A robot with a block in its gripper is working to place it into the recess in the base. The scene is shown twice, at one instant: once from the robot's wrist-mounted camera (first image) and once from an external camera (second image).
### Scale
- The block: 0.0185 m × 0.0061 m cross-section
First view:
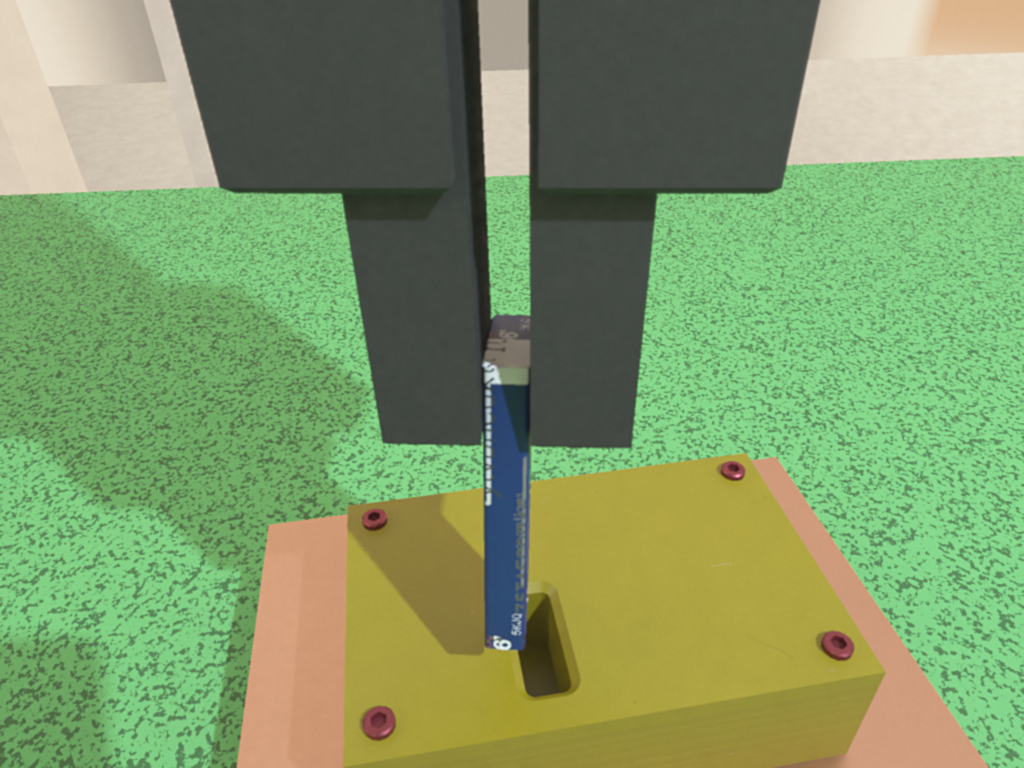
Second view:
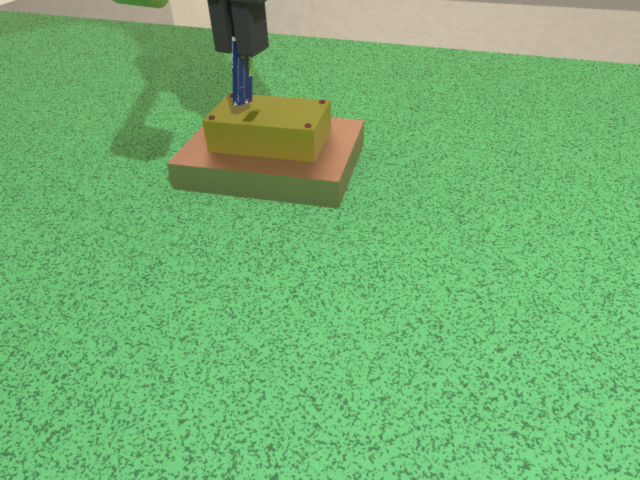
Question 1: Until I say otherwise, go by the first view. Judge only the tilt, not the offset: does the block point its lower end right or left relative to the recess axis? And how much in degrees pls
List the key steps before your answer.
Lower end at (507, 607)
30 mm back along its center line: (509, 446)
If it were straight, that would be at (502, 470)
The difference has a component of 6.7 px right
At about 7.12 px/mm, that's 6.7 / 7.12 = 0.9 mm
Its rear end leans asin(0.9 / 30) = 2° that way, so its lower end points left
Answer: left, 2°
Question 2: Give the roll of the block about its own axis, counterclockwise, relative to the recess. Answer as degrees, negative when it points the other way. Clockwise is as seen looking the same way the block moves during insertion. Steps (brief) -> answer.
Across its lower end, its midline runs from (489, 606) to (527, 608)
Matched to the recess, that would run from (489, 609) to (526, 605)
So it's rolled about 12° clockwise
Answer: -12
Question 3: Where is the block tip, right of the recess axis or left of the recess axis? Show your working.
Lower end at (507, 607), recess at (538, 636)
Gap along the axis ≈ 9.3 mm
Pushed straight in, it lands at (509, 641)
Its miss has a component of 29.1 px left
Scale that way ≈ 5.91 px/mm
Offset = 29.1 / 5.91 = 4.9 mm
Answer: left
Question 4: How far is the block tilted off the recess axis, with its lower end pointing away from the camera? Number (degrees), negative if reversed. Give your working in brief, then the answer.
Lower end at (507, 607)
30 mm back along its center line: (509, 446)
If it were straight, that would be at (502, 470)
The difference has a component of 26.4 px farther from the camera
At about 4.79 px/mm, that's 26.4 / 4.79 = 5.5 mm
Its rear end leans asin(5.5 / 30) = 11° that way, so its lower end points closer to the camera
Answer: -11
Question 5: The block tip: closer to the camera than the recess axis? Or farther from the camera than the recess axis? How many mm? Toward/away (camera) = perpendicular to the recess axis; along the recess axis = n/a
closer, 0.9 mm
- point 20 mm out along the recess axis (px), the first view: (538, 557)
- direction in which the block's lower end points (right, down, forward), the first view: [-0.01, 0.90, 0.43]
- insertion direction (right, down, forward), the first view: [0.02, 0.81, 0.59]
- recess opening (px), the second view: (250, 114)
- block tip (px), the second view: (242, 102)
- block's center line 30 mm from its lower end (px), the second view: (242, 61)
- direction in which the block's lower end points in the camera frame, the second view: [-0.07, 0.87, 0.49]
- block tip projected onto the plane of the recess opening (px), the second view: (244, 114)
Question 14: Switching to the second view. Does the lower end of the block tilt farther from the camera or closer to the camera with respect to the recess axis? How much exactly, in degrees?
closer, 8°
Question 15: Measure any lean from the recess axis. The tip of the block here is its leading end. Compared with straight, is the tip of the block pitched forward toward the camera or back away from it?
The tip is pitched forward toward the camera.
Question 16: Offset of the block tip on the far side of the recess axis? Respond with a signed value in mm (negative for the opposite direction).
+1.9
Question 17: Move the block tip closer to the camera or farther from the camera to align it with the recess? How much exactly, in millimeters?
closer, 1.9 mm
